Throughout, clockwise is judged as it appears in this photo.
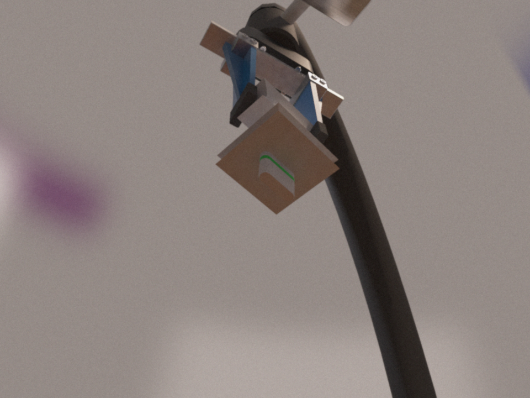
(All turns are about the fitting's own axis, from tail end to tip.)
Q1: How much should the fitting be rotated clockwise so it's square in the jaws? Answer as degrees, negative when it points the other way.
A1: -15
